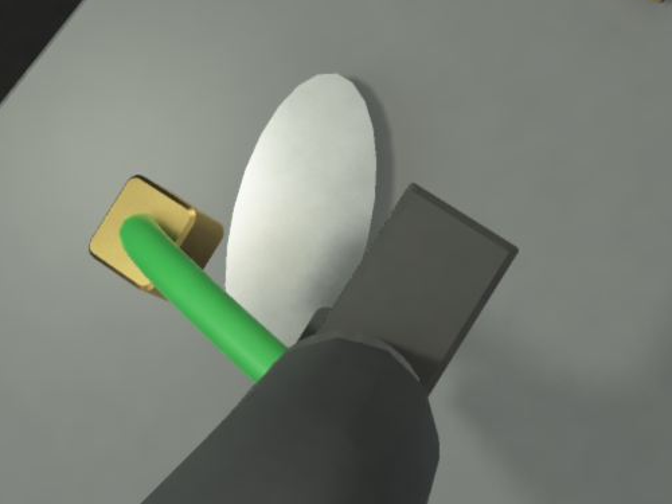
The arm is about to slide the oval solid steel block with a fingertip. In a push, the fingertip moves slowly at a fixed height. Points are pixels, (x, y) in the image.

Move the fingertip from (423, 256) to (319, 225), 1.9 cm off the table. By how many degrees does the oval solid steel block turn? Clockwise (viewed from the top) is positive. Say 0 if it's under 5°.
0
